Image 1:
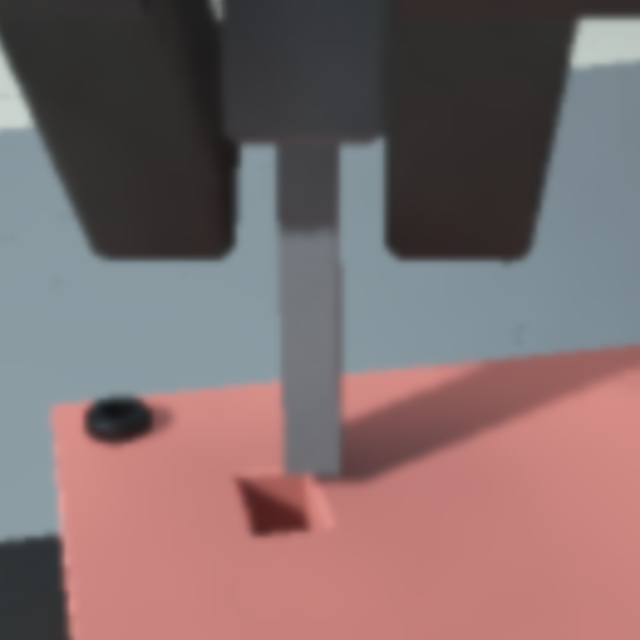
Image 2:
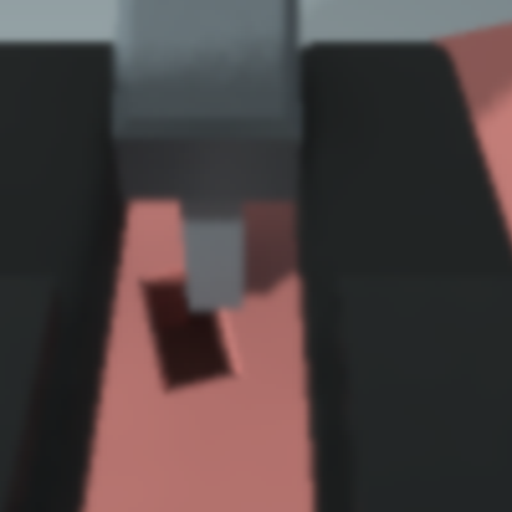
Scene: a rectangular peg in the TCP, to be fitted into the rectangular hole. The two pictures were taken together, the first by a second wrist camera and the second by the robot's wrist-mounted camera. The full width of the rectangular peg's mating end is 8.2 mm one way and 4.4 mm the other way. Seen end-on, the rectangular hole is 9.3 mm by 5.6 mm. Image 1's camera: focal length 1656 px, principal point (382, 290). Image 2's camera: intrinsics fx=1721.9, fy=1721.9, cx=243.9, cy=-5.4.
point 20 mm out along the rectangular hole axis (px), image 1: (276, 268)

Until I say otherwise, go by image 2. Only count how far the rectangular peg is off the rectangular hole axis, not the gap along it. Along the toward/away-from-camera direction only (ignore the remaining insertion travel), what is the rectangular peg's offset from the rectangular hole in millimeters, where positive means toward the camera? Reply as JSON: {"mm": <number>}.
{"mm": -4.8}

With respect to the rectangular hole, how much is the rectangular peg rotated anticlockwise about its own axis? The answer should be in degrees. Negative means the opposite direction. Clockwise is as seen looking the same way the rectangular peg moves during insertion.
-14

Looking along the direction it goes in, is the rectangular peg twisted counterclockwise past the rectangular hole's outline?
No.
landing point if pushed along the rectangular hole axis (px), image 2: (217, 266)
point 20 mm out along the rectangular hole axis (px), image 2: (180, 244)
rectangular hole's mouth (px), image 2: (188, 324)
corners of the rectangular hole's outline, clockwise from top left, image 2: (143, 279), (208, 264), (235, 371), (168, 387)
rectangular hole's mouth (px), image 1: (282, 498)
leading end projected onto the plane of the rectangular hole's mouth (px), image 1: (314, 467)
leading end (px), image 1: (313, 450)

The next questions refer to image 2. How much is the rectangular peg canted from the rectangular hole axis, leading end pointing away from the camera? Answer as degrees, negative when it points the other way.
0
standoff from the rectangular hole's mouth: 1.6 mm
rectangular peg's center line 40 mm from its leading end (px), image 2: (207, 53)
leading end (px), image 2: (216, 260)
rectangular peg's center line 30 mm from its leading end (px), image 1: (307, 99)
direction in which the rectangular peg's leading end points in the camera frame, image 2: [0.00, 0.46, 0.89]
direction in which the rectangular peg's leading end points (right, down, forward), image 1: [0.00, 0.91, 0.40]

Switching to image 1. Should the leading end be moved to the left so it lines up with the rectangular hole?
yes

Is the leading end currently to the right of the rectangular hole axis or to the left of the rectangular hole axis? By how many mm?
right, 2.6 mm
